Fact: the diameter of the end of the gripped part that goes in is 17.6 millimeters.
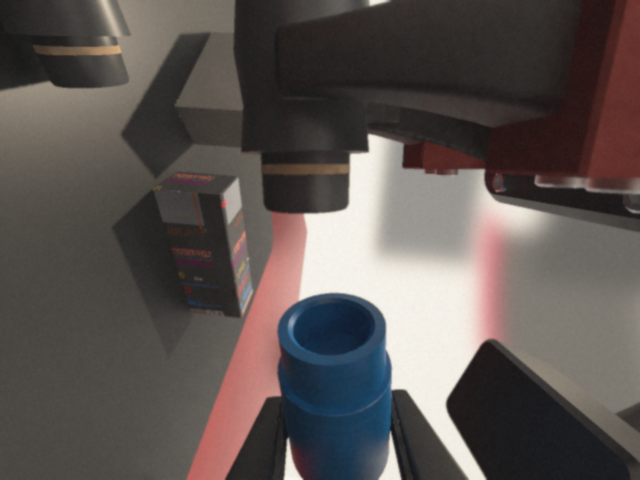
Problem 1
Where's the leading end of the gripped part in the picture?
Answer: [306, 207]

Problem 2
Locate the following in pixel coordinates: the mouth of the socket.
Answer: [331, 322]

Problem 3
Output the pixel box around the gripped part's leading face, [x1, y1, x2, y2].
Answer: [265, 202, 347, 214]

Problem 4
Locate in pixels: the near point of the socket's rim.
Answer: [334, 351]

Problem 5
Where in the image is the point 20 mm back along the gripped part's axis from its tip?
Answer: [304, 101]

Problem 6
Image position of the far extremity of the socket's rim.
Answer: [328, 300]

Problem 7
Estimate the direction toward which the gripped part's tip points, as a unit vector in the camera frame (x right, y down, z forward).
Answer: [0.01, 0.97, 0.26]

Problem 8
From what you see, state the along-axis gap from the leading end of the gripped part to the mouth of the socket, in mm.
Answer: 26

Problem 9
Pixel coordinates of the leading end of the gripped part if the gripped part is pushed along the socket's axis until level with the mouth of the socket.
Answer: [316, 311]

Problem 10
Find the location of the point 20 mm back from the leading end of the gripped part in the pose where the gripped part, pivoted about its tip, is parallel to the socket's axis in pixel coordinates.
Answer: [296, 100]

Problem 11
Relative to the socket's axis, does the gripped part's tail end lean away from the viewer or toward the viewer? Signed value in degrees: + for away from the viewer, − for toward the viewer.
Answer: +7.5

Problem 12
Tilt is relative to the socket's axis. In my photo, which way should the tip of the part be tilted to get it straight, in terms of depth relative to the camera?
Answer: Away from the camera

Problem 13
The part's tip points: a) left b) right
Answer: a

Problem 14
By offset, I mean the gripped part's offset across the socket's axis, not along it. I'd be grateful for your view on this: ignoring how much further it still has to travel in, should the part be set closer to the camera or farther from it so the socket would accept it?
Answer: closer
